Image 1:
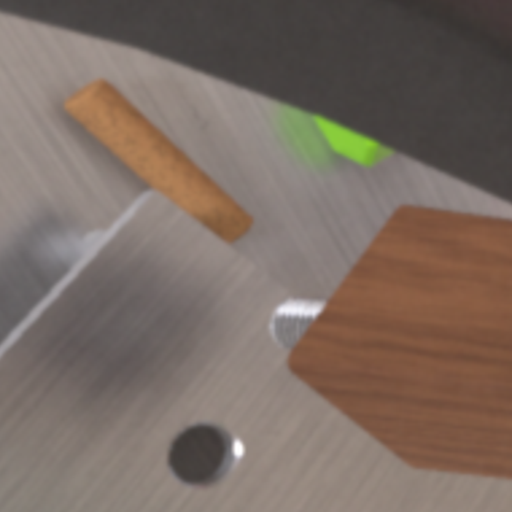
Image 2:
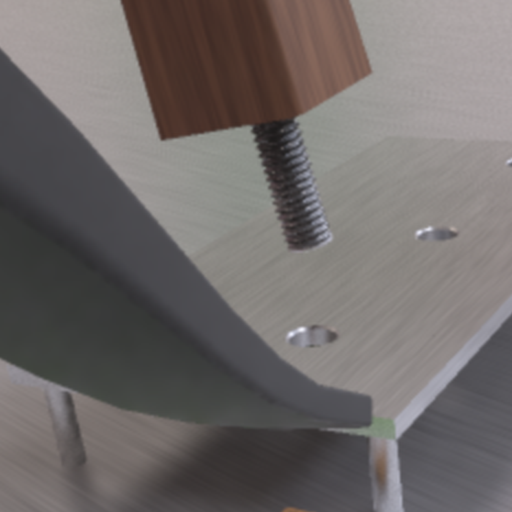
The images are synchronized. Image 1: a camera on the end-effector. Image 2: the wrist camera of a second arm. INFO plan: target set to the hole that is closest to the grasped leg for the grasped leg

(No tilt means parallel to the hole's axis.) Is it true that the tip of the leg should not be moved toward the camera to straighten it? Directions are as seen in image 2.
Yes
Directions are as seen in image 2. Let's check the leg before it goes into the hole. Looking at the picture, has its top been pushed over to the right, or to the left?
Left
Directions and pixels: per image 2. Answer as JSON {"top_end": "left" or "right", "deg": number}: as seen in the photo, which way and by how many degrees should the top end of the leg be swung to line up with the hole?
{"top_end": "right", "deg": 10}
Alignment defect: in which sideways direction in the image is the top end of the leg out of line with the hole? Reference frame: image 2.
Left
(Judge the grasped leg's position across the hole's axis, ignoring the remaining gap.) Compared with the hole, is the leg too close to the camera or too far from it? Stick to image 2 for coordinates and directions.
Too close
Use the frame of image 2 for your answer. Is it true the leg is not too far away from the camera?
Yes
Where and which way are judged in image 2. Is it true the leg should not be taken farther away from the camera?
No
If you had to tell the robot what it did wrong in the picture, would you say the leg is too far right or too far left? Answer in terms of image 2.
I'd say it's too far right.
